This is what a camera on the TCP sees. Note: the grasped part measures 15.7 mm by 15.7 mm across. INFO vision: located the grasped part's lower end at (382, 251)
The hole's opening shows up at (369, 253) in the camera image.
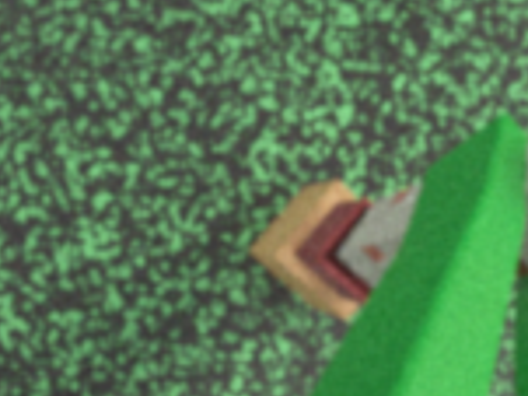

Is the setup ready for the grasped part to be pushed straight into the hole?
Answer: Not yet. Swing the grasped part's rear end 11° toward the bottom of the picture and 11° to the near side, pivoting on its tip. Shift the grasped part 0.6 mm toward the bottom of the picture and 0.7 mm to the far side. Then slide it straight in.
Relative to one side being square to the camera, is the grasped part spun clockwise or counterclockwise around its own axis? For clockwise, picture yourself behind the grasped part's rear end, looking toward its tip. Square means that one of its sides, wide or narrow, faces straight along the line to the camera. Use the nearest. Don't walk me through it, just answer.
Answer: Counterclockwise
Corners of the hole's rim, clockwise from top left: (365, 203), (415, 249), (372, 302), (320, 257)
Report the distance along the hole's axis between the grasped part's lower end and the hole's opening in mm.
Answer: Unclear from this far: probably 0 to 16 mm. A closer look would settle it.
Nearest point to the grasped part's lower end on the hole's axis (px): (384, 254)
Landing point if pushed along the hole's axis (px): (366, 250)
